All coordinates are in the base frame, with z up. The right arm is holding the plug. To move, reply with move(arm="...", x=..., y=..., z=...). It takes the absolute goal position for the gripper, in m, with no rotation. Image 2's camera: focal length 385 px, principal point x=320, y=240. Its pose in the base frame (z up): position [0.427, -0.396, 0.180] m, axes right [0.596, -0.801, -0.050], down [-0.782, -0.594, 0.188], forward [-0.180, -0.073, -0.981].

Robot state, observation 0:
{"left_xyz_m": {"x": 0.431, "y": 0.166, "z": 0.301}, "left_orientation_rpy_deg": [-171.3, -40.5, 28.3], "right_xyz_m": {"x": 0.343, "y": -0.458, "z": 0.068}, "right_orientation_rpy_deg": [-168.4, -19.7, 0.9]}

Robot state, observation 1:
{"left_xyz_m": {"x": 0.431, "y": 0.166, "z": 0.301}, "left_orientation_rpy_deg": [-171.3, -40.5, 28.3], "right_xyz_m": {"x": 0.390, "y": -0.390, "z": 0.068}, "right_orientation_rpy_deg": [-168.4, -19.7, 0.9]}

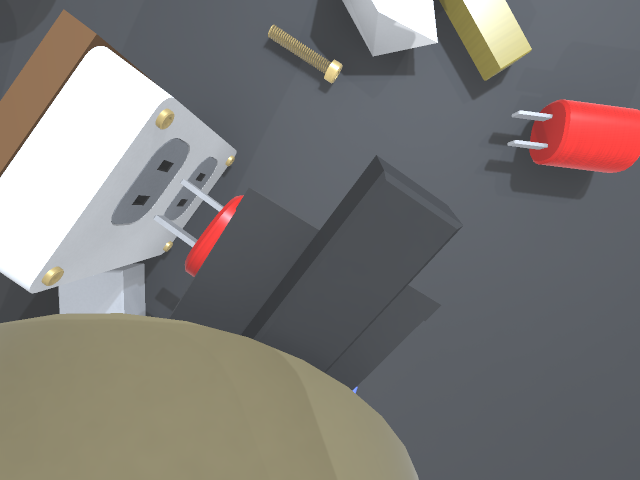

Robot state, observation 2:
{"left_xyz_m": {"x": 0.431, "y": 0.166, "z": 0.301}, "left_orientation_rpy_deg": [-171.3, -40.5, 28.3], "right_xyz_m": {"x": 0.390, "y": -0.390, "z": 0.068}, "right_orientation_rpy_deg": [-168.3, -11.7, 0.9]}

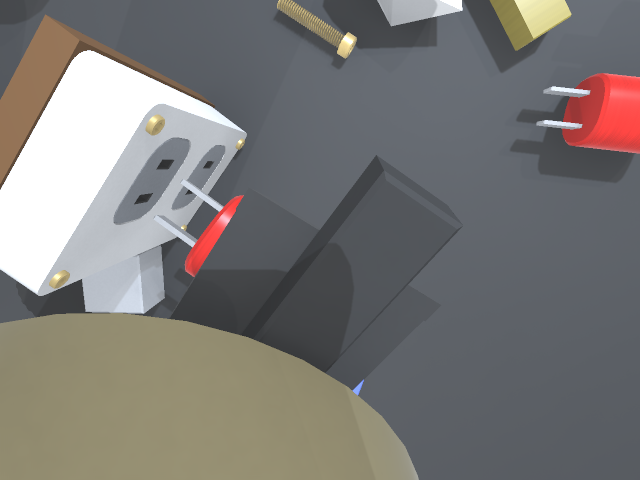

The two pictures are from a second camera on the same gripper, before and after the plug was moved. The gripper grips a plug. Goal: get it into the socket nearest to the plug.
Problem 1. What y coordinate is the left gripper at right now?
0.166 m
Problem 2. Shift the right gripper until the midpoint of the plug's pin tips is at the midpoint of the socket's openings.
move(arm="right", x=0.390, y=-0.382, z=0.063)
